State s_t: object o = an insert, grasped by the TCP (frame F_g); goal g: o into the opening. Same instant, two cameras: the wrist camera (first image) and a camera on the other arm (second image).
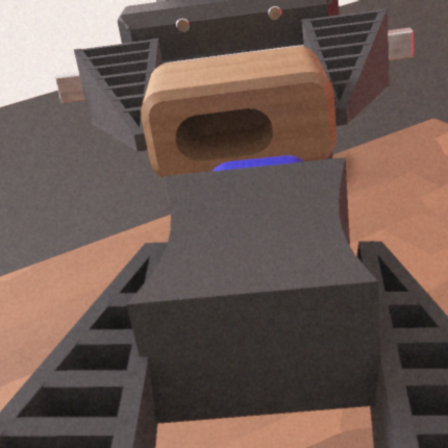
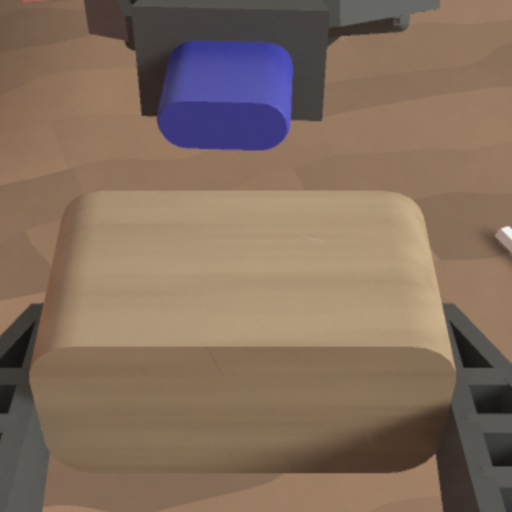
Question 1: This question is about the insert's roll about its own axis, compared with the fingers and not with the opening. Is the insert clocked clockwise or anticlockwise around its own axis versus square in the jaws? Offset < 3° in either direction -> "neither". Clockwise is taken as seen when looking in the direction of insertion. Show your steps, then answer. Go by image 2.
Across its tip, its midline runs from [160, 124] to [286, 128]
Square in the fingers, that would run from [160, 130] to [285, 122]
So it's rolled about 6° anticlockwise
So: anticlockwise

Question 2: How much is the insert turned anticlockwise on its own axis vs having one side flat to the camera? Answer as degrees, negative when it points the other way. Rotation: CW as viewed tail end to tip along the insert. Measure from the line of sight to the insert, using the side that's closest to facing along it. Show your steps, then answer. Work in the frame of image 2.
Across its tip, its midline runs from [160, 124] to [286, 128]
Square to the camera, that would run from [160, 117] to [285, 135]
So it's rolled about 7° clockwise
So: -7

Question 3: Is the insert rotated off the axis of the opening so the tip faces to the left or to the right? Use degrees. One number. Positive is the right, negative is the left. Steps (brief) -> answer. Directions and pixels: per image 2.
Tip at [222, 126]
30 mm back along its center line: [233, 41]
If it were straight, that would be at [225, 39]
The difference has a component of 8.6 px to the right
At about 5.03 px/mm, that's 8.6 / 5.03 = 1.7 mm
Its tail end leans asin(1.7 / 30) = 3° that way, so its tip points to the left
So: -3

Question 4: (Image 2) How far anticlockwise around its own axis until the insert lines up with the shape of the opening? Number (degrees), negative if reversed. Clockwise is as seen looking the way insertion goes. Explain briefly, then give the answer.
Across its tip, its midline runs from [160, 124] to [286, 128]
Matched to the opening, that would run from [160, 124] to [286, 128]
So it's rolled about 0°
So: 0

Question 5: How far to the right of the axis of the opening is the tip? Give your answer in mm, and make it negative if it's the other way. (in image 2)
-8.0

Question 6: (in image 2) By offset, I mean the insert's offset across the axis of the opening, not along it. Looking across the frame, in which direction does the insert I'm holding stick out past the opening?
To the left.

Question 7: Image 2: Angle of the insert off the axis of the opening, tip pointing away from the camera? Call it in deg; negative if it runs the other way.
-1

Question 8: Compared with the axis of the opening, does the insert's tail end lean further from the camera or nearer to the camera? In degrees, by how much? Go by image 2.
further, 1°

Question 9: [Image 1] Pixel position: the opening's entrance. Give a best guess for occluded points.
[224, 135]

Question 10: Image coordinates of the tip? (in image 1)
[260, 178]

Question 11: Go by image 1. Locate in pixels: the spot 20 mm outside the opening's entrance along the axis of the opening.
[225, 162]

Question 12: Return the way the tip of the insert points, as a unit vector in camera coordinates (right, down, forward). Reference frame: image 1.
[0.00, -0.51, 0.86]

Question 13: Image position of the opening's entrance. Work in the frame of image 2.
[272, 253]

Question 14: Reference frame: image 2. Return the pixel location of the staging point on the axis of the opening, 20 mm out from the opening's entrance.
[269, 173]

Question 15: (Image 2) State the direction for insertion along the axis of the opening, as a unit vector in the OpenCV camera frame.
[0.00, 0.73, -0.68]

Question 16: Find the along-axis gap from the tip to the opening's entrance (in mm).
33.4 mm

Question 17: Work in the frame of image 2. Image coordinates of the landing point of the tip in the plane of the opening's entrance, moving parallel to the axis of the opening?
[219, 252]

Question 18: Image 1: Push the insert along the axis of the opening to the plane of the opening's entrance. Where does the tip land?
[253, 130]

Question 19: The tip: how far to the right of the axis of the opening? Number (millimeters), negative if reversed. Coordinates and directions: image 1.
8.0

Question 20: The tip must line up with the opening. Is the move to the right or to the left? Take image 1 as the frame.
left
